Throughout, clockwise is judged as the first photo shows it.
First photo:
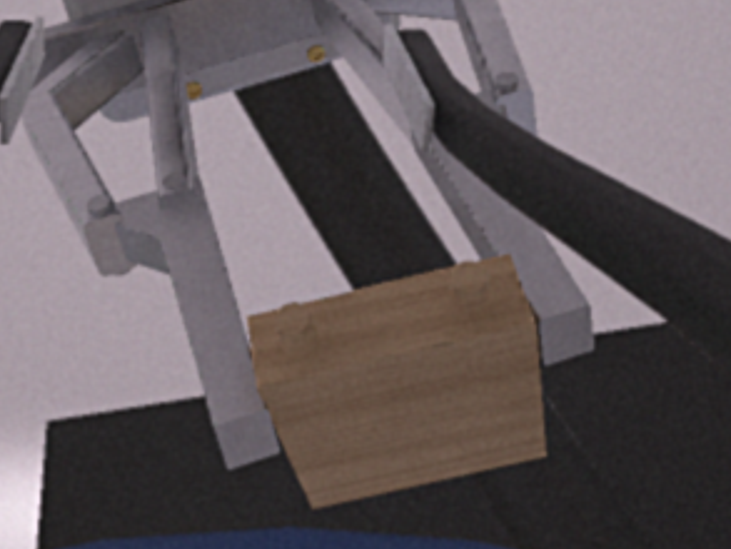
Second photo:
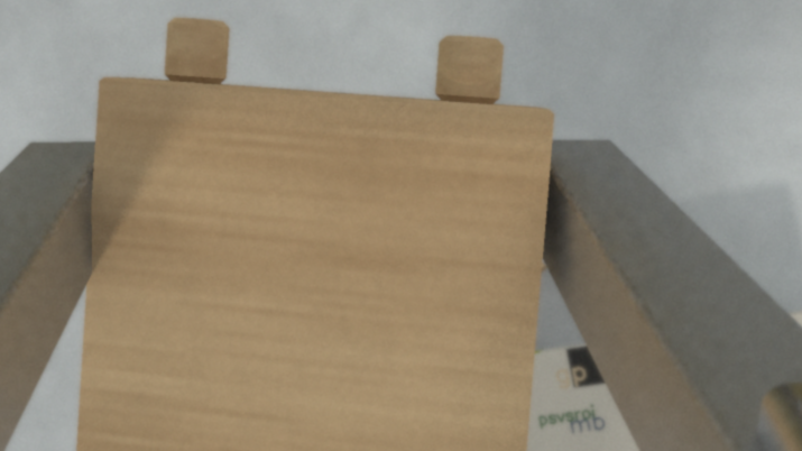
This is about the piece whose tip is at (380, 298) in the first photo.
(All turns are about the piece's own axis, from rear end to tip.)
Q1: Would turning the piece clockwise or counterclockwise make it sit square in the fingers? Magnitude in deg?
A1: Counterclockwise, 7 degrees
